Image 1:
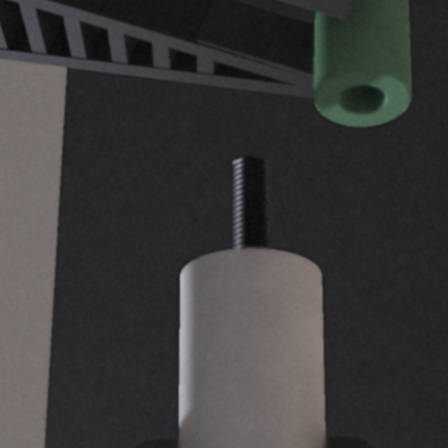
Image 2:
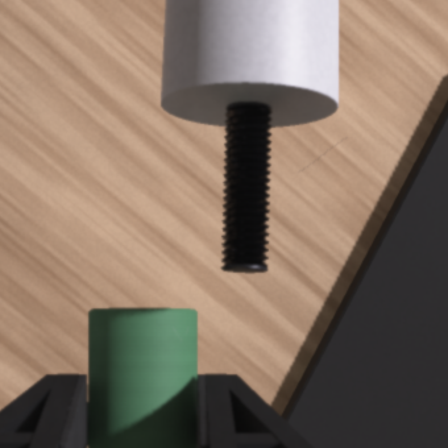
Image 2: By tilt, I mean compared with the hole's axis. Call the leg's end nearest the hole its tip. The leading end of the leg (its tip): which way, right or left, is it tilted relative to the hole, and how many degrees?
Left, 1.9°

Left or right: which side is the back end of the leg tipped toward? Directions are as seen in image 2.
Right

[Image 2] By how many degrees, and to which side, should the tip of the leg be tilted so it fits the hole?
1.9° to the right

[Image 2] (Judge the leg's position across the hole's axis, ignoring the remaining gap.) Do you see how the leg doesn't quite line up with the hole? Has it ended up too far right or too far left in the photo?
It's ended up too far right.

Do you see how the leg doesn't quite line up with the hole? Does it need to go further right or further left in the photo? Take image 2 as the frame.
It needs to go further left.

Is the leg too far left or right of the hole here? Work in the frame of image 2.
right

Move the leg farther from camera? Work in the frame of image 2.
Yes

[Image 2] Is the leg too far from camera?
No

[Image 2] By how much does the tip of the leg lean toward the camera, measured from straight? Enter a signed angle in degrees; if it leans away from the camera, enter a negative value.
2.3°
